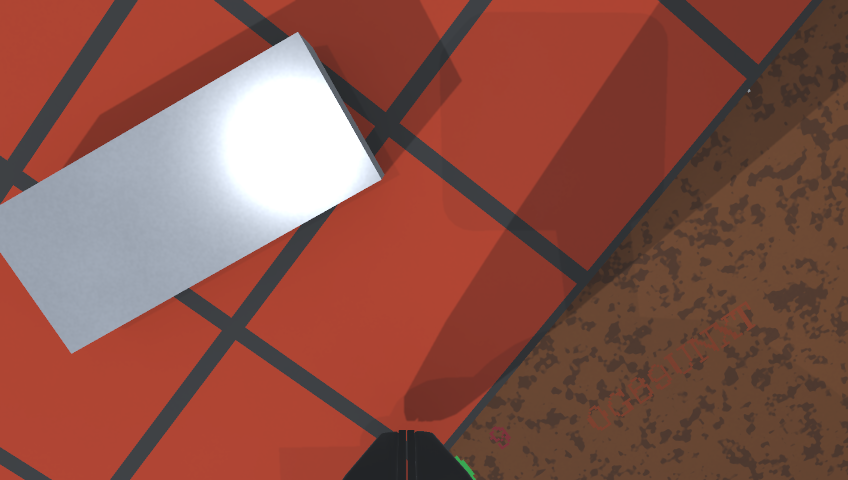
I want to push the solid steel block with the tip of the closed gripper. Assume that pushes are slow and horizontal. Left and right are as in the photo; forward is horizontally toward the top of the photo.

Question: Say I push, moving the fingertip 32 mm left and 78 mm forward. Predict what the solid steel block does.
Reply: It slides, and turns counterclockwise by about 45° (seen from above).

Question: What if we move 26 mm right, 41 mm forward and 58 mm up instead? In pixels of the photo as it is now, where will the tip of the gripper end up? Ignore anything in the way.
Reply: (610, 367)

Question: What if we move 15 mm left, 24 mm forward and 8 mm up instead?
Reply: (334, 355)
